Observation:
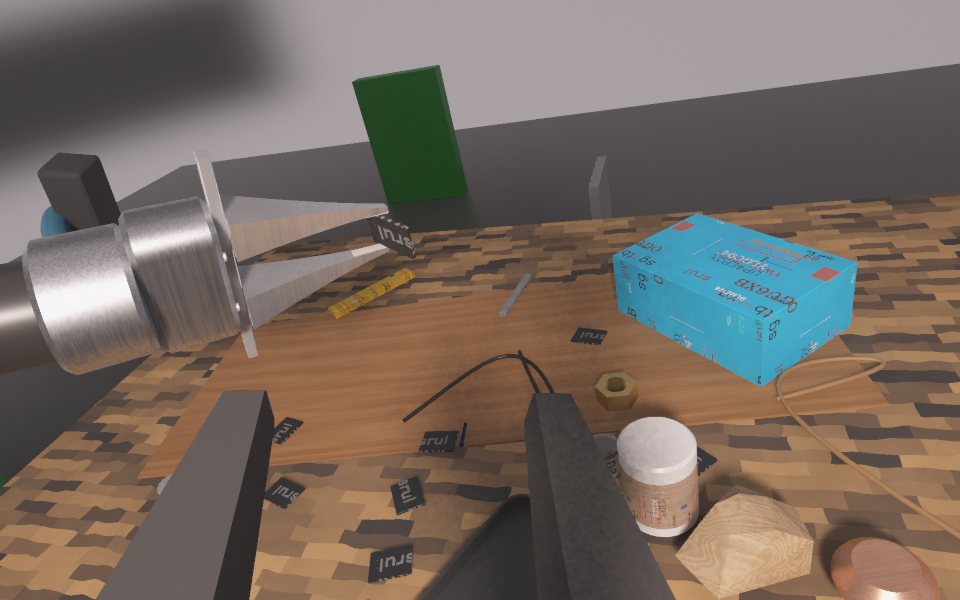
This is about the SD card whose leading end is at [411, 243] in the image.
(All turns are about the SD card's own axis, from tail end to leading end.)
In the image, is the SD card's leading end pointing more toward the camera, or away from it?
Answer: Toward
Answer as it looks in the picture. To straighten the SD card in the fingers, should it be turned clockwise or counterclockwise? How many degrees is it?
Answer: 11.6 degrees clockwise
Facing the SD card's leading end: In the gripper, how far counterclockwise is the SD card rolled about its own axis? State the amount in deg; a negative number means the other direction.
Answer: 11.6
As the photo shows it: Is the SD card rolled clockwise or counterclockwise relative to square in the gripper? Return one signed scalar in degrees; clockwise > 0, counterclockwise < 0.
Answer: -11.6
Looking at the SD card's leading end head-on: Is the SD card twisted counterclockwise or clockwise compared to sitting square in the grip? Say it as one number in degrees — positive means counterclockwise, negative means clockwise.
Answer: 11.6
